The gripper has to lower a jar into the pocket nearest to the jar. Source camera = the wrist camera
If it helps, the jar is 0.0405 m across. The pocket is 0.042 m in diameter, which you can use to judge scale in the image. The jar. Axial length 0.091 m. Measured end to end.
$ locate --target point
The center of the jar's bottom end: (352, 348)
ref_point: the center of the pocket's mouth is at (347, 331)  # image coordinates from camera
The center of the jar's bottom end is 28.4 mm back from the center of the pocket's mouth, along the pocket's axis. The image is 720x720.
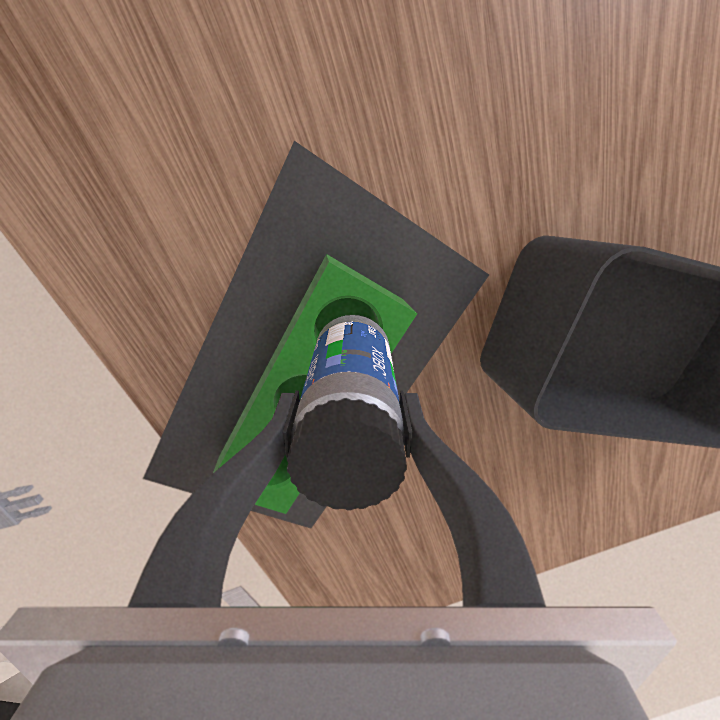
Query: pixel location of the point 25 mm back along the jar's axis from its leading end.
(351, 369)
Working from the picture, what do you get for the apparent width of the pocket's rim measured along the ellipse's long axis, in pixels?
66
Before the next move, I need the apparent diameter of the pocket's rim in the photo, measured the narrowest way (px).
62
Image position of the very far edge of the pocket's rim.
(356, 360)
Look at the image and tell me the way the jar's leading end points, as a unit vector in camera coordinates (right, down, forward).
[0.00, -0.46, 0.89]
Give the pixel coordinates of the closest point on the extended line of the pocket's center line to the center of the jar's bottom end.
(352, 348)
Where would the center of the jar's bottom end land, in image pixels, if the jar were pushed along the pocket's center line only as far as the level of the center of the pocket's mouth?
(347, 331)
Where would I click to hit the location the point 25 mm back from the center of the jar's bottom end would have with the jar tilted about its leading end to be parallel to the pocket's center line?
(358, 367)
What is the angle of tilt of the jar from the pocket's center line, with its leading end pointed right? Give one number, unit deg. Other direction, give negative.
8
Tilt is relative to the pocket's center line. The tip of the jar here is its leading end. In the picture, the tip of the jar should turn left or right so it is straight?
left
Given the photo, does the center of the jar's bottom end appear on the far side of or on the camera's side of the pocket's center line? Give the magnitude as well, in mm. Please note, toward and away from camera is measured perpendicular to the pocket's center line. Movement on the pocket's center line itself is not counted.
0.1 mm to the far side
